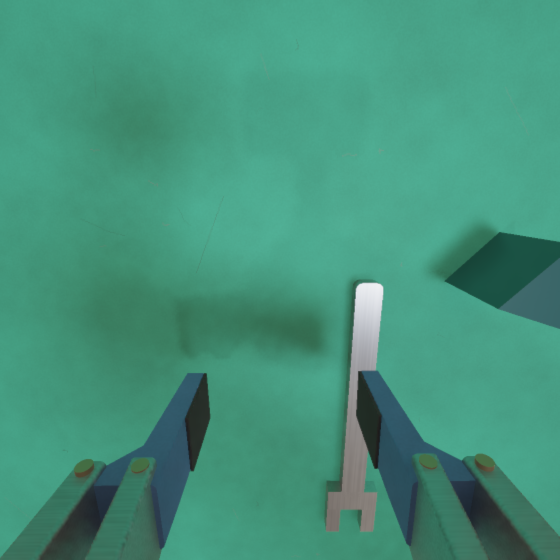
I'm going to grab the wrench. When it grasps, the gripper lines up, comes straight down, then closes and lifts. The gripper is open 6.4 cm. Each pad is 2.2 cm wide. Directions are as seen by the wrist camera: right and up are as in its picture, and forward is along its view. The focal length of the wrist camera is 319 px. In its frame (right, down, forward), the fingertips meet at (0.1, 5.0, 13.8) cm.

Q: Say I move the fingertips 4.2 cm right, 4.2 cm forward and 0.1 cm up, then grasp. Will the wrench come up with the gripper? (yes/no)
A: yes
